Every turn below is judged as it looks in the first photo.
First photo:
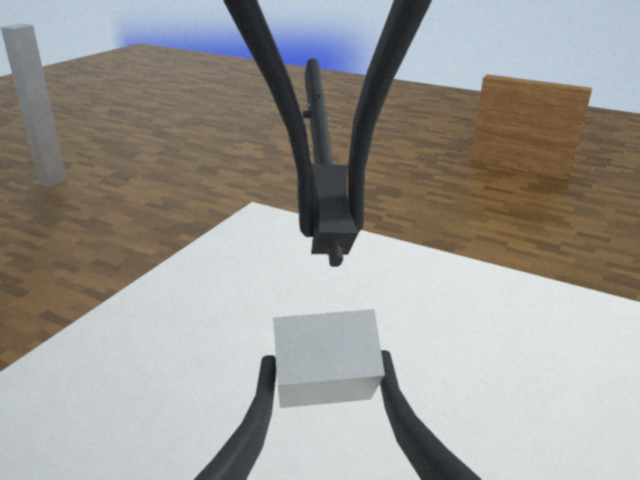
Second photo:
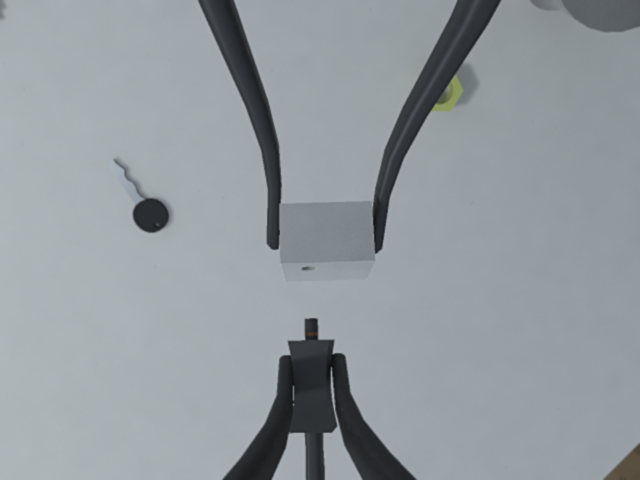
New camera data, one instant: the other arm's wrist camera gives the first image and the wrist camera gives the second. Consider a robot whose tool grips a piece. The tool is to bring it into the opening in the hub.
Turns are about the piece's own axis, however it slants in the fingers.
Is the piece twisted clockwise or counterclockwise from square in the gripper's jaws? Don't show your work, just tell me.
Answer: clockwise
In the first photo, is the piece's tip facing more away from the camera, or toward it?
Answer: toward
